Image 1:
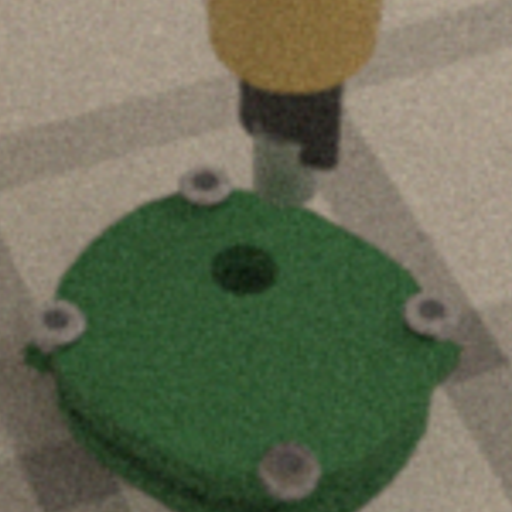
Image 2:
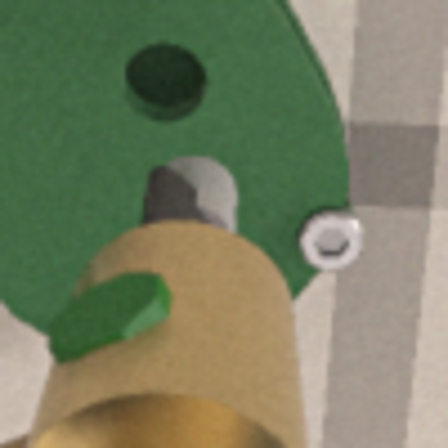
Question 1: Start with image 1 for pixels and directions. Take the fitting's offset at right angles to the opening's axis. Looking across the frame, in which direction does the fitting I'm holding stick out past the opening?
To the right.
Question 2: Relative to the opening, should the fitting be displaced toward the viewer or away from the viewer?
Away from the viewer
